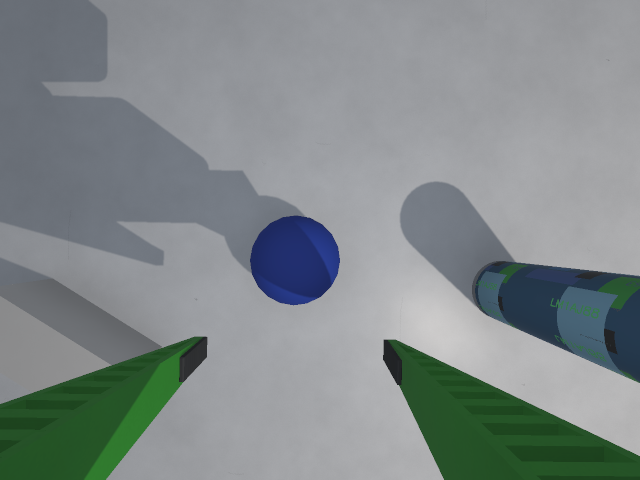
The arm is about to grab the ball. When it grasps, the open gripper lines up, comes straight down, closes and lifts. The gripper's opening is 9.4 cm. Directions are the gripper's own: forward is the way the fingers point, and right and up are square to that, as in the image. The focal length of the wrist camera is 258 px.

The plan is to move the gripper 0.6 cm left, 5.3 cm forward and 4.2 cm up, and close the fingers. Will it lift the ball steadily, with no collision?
Yes.

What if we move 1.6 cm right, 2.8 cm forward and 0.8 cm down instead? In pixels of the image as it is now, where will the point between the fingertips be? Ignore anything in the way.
(323, 343)

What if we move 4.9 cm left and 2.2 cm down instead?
(202, 387)

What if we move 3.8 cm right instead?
(367, 349)

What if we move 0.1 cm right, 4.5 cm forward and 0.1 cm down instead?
(302, 323)

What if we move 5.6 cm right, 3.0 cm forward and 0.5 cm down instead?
(384, 337)

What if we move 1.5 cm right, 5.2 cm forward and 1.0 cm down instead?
(321, 333)

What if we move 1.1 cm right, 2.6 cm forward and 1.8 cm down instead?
(316, 359)

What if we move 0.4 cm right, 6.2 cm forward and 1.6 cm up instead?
(307, 294)
